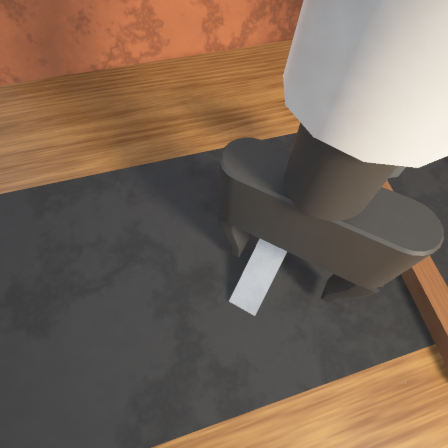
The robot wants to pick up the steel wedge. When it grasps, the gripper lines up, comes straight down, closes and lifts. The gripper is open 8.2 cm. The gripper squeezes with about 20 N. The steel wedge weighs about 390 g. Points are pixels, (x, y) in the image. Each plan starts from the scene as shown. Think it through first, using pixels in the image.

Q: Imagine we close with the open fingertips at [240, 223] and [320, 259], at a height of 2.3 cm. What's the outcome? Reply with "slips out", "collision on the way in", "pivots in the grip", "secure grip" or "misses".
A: Way in: clear.
The fingers overlap it by 2.3 cm from their tips.
Width at the pads: 2.7 cm
Once gripped, the pads press on it head-on.
Weight: about 390 g
Center of mass: [266, 260], 2.2 cm horizontally from the middle of where it's gripped
The pads can hold that.
Answer: secure grip

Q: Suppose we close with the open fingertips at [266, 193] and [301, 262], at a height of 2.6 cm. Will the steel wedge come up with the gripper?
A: Way in: clear.
The fingers overlap it by 2.0 cm from their tips.
They meet a corner or a slope.
That's too steep for friction to hold.
Answer: No

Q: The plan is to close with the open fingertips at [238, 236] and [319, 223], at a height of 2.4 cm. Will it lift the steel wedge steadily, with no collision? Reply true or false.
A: Way in: clear.
The fingers overlap it by 2.1 cm from their tips.
They meet a corner or a slope.
That's too steep for friction to hold.
Answer: false

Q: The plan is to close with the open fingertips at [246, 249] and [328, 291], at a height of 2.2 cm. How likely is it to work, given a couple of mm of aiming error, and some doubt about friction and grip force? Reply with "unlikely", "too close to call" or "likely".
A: Way in: clear.
The fingers overlap it by 1.4 cm from their tips.
Width at the pads: 2.6 cm
Once gripped, the pads press on it head-on.
Weight: about 390 g
Center of mass: [266, 260], 0.1 cm horizontally from the middle of where it's gripped
The pads can hold that.
Answer: likely

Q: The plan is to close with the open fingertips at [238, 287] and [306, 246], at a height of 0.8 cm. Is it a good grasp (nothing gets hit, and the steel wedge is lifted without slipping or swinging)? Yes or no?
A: Way in: a finger hits the steel wedge at [237, 284].
Answer: No
